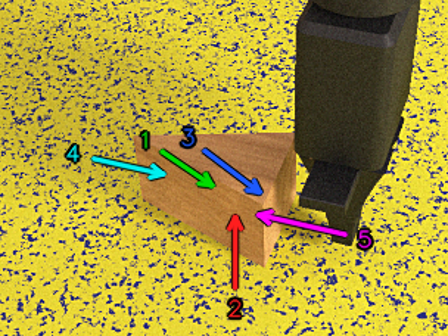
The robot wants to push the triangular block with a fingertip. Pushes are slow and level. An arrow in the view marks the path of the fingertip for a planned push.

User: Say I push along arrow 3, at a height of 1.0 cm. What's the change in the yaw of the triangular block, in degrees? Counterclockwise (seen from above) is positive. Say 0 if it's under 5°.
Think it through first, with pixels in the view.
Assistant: The push goes from (204, 150) to (259, 192).
In the view, it goes mostly right.
The center of mass is at (232, 189). Projected to the push's height, it's at (232, 204).
The push's line passes above the center of mass.
Pushing right, above the center of mass, turns it clockwise.
Answer: -19
